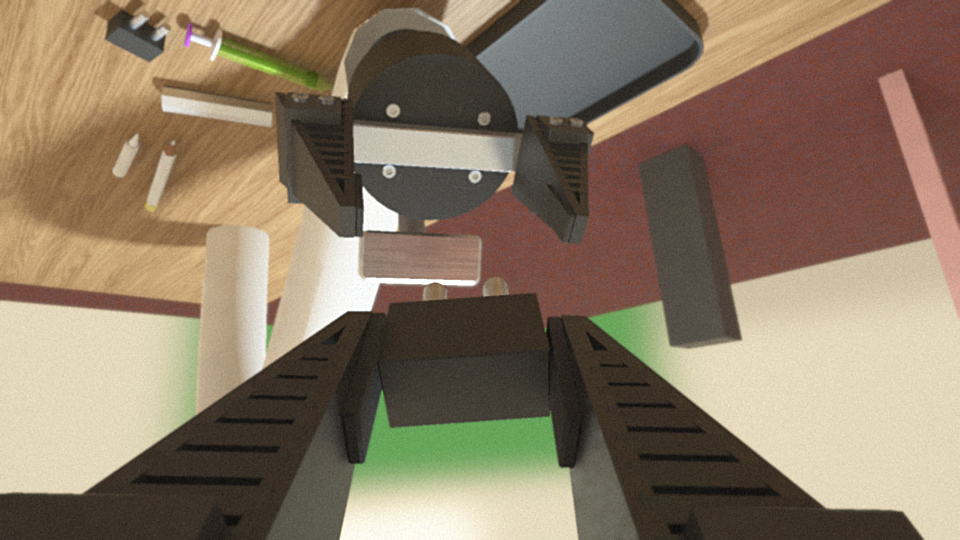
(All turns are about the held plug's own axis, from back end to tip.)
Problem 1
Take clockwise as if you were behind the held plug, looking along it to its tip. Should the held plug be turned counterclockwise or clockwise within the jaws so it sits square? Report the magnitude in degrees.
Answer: clockwise, 5°
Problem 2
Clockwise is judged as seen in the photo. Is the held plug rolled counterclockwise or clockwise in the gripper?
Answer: counterclockwise
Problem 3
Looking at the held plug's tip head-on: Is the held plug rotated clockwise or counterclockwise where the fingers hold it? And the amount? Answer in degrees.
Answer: clockwise, 5°
